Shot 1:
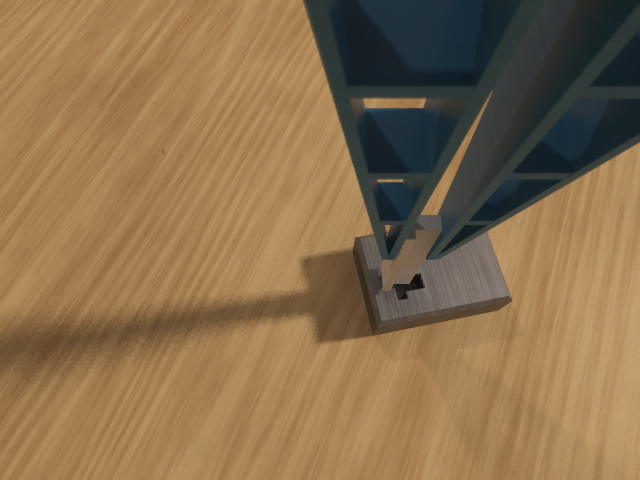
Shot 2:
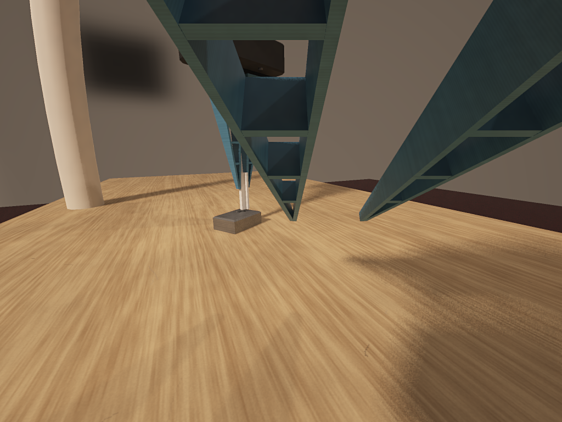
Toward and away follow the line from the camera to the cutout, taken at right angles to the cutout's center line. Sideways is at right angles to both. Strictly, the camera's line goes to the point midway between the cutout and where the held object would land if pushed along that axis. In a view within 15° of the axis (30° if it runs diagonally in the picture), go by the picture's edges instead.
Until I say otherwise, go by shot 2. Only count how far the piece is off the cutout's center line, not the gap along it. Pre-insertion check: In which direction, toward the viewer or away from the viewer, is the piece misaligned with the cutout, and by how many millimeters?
Away from the viewer, 1.9 mm

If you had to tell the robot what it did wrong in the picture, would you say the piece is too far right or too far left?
I'd say it's too far right.

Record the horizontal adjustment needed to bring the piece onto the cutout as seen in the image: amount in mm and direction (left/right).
4.4 mm left
